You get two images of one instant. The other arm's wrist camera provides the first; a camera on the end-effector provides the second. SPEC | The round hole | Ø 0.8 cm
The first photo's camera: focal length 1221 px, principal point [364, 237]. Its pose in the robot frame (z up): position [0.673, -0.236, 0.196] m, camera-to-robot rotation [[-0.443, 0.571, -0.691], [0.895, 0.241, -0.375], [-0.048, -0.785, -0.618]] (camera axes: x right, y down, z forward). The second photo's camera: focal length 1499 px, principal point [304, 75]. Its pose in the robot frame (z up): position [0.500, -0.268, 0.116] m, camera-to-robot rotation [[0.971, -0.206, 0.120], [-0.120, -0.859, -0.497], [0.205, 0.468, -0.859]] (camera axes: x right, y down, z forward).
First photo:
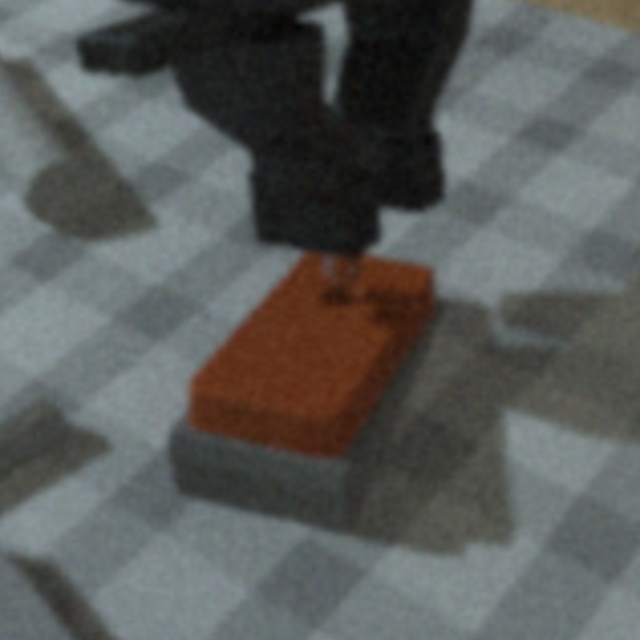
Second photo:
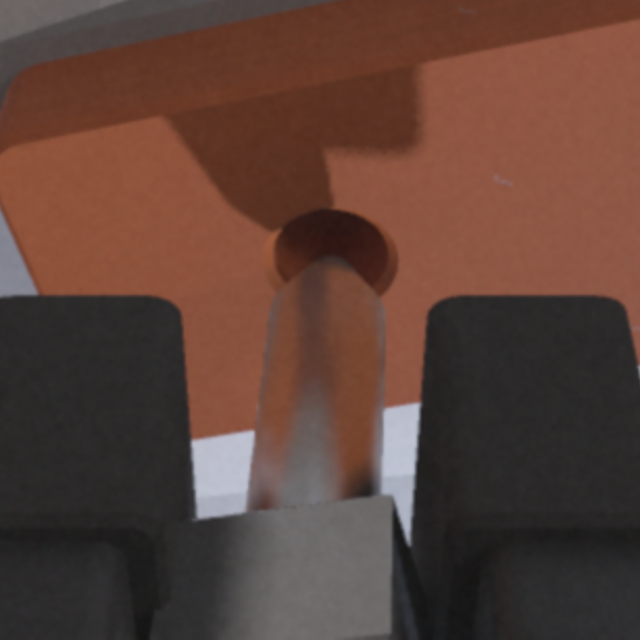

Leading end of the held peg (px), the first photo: [342, 290]
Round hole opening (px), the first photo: [342, 295]
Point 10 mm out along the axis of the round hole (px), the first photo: [343, 251]
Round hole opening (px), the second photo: [330, 261]
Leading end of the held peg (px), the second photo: [331, 272]
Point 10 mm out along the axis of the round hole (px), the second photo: [328, 363]
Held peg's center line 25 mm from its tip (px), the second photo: [308, 577]
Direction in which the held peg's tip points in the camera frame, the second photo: [0.06, -0.54, 0.84]
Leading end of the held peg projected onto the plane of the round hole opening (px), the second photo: [331, 259]
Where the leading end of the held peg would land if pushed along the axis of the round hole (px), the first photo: [342, 296]
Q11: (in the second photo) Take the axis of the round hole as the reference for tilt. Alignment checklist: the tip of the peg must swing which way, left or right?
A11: left
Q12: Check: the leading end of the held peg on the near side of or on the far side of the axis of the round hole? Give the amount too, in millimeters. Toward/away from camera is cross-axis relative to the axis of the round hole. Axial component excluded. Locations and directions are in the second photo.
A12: Near side, 0.1 mm
